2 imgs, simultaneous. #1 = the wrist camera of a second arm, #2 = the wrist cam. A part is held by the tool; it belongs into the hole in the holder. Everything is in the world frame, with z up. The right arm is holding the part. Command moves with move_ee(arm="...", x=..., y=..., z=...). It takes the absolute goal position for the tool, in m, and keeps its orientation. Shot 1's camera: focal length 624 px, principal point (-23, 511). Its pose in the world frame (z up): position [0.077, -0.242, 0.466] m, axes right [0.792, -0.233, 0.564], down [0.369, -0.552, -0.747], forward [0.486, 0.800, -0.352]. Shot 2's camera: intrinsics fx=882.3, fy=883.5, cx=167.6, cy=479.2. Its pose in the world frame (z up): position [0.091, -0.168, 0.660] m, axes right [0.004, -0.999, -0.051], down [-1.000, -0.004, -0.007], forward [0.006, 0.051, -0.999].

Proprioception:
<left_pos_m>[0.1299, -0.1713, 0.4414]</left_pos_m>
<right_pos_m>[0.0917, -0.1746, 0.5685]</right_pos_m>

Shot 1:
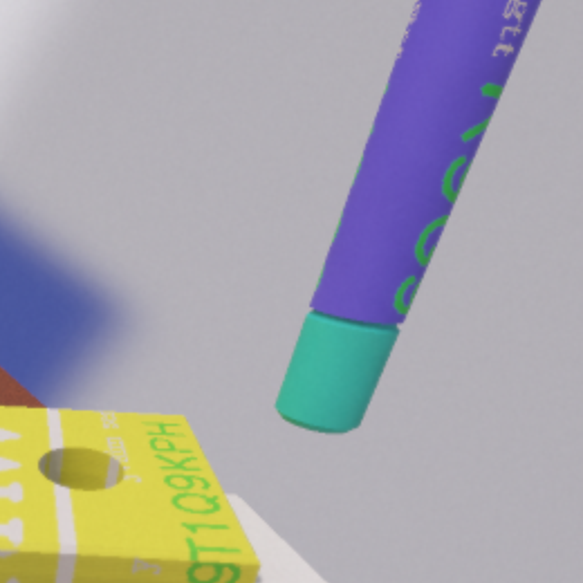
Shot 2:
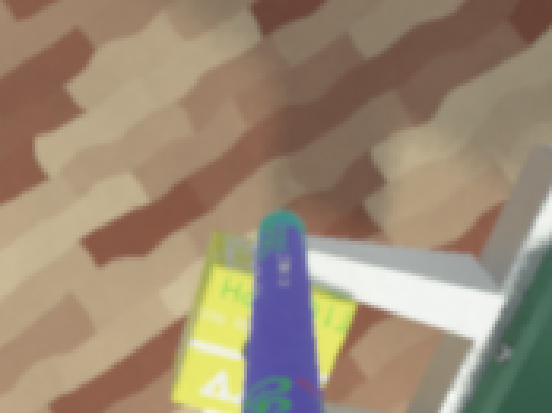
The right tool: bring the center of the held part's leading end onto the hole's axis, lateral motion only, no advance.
move_ee(arm="right", x=0.0668, y=-0.1723, z=0.5519)

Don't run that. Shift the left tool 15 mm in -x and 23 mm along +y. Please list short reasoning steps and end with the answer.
Now at [0.1299, -0.1713, 0.4414]
Move by [-0.0150, 0.0230, 0.0000]
x: 0.1299 - 0.0150 = 0.1149
y: -0.1713 + 0.0230 = -0.1483
z: 0.4414 + 0.0000 = 0.4414
So: move_ee(arm="left", x=0.1149, y=-0.1483, z=0.4414)
